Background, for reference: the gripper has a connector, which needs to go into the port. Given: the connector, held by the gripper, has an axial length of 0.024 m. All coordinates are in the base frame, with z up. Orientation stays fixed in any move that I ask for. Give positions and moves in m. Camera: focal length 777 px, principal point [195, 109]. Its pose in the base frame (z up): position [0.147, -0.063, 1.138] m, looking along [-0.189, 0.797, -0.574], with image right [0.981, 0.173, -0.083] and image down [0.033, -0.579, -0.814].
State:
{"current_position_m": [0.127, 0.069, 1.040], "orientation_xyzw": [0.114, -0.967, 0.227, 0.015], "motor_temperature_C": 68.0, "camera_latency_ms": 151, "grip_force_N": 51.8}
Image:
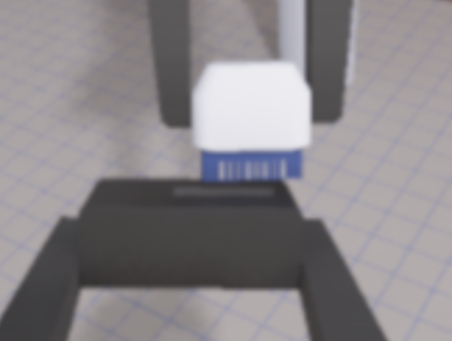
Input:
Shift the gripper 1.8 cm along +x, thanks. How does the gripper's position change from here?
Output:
[0.018, 0.000, 0.000]
